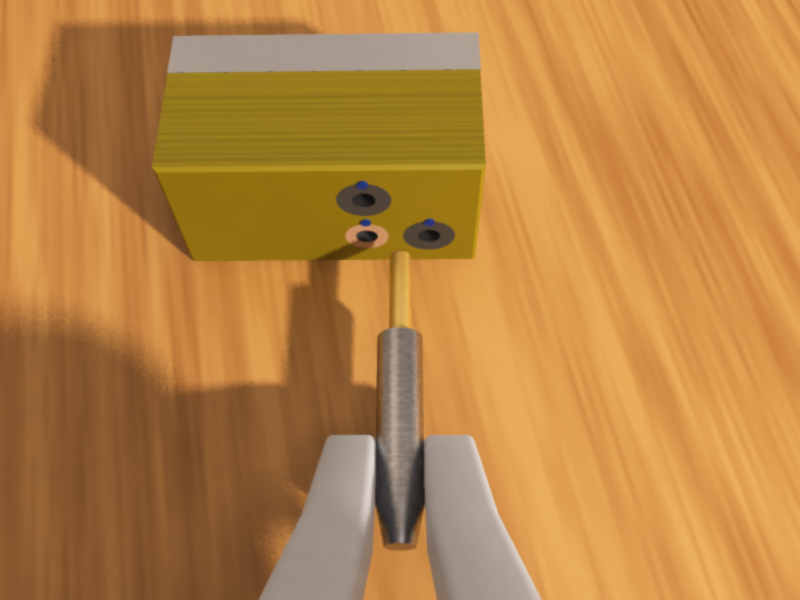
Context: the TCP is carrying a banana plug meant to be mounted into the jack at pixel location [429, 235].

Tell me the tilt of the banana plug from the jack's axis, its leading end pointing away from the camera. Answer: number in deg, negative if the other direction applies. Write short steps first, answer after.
If it were straight, the banana plug would be seen about 58° from end-on
It's seen about 58° from end-on
Its rear end leans 58 - 58 = 0°
Answer: 0
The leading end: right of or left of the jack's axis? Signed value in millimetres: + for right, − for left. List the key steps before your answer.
Leading end at (399, 253), jack at (429, 235)
Gap along the axis ≈ 6.1 mm
Pushed straight in, it lands at (399, 227)
Its miss has a component of 29.0 px left
Scale that way ≈ 5.07 px/mm
Offset = 29.0 / 5.07 = 5.7 mm
Answer: -5.7
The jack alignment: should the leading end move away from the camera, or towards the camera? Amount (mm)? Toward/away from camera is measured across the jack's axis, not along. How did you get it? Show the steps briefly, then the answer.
Leading end at (399, 253), jack at (429, 235)
Gap along the axis ≈ 6.1 mm
Pushed straight in, it lands at (399, 227)
Its miss has a component of 8.9 px towards the camera
Scale that way ≈ 2.78 px/mm
Offset = 8.9 / 2.78 = 3.2 mm
Answer: 3.2 mm away
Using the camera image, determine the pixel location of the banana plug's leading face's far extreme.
(400, 257)
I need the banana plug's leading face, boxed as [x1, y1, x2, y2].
[392, 249, 407, 257]
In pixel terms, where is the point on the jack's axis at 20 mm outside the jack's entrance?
(430, 325)
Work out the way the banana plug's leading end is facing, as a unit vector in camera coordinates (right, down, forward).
[0.00, -0.88, 0.48]
